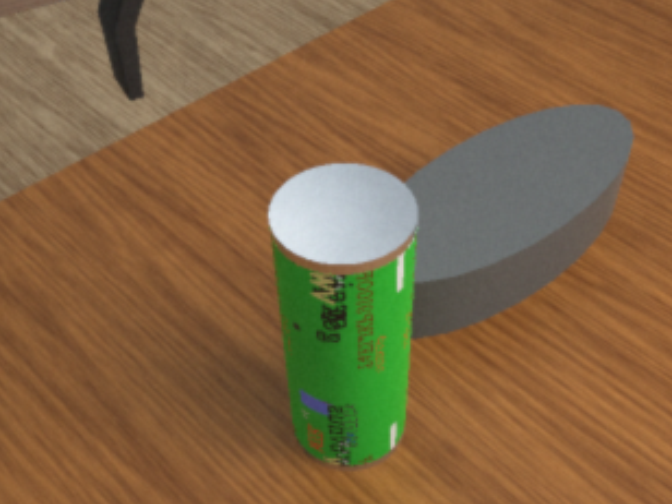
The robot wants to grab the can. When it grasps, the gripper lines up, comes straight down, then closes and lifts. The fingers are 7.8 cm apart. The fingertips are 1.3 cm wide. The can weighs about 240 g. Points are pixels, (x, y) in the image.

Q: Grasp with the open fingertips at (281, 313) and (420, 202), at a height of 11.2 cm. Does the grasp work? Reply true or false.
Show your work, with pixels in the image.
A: Way in: clear.
The fingers overlap it by 2.2 cm from their tips.
Width at the pads: 5.2 cm
Once gripped, the pads press on it head-on.
Weight: about 240 g
Center of mass: (346, 332), 0.2 cm horizontally from the middle of where it's gripped
The pads can hold that.
Answer: true
